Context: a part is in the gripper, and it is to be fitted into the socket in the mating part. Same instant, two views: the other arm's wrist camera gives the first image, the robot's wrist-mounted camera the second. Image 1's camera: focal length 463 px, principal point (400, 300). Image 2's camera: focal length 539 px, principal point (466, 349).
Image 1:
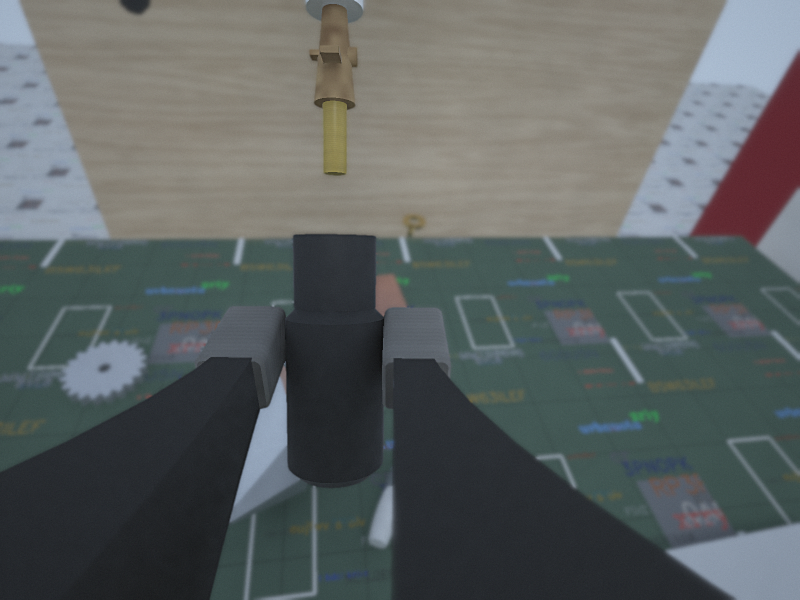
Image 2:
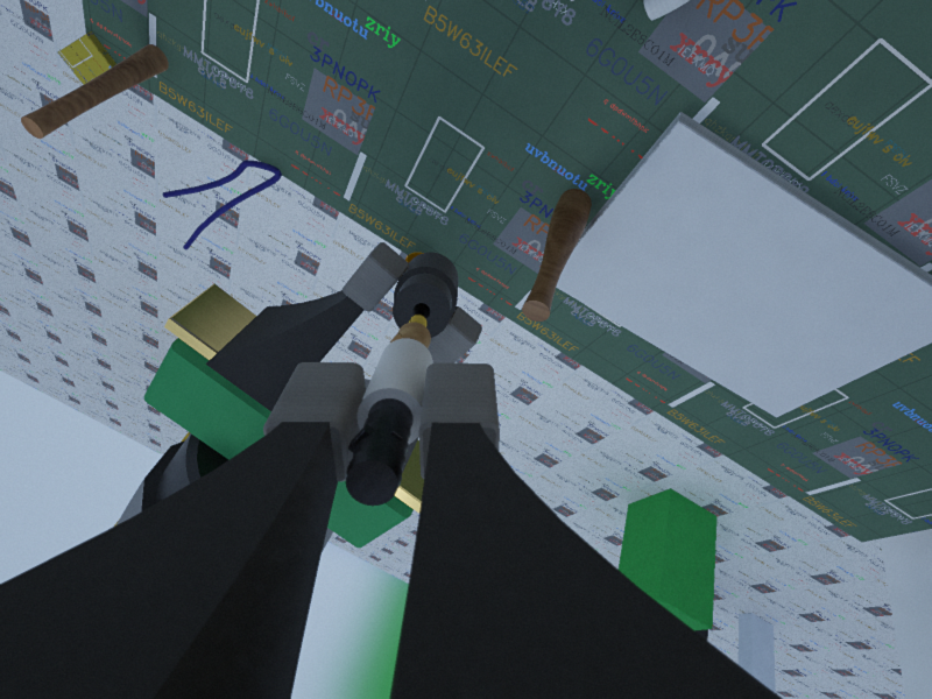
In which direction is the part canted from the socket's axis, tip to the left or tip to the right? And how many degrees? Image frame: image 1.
0.2° left
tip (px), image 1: (334, 174)
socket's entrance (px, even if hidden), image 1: (334, 235)
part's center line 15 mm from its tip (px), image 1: (334, 84)
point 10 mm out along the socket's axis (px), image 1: (334, 177)
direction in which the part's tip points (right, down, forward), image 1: [-0.01, 0.99, 0.10]
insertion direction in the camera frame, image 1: [-0.01, 0.99, 0.10]
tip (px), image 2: (418, 323)
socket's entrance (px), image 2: (421, 311)
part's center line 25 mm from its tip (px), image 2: (407, 359)
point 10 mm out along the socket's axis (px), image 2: (418, 322)
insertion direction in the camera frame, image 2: [0.00, -0.32, 0.95]
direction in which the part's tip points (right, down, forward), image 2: [0.00, -0.32, 0.95]
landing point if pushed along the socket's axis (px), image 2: (421, 311)
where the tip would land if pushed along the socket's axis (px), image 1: (335, 235)

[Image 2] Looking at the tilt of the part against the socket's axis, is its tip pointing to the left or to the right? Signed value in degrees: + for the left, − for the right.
+0.1

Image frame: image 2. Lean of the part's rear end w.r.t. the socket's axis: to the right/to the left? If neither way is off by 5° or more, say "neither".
neither
